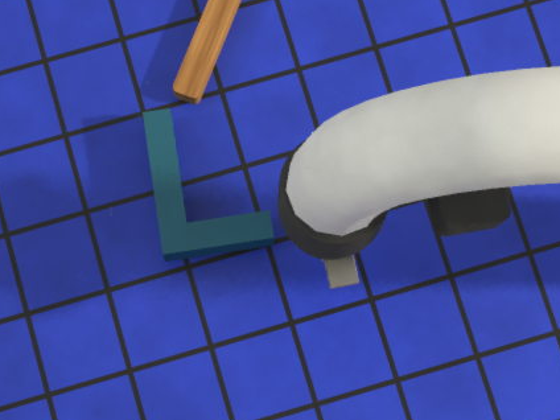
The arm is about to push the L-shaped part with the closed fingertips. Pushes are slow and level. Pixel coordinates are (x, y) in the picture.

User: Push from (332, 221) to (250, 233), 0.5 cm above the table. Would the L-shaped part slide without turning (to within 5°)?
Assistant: No
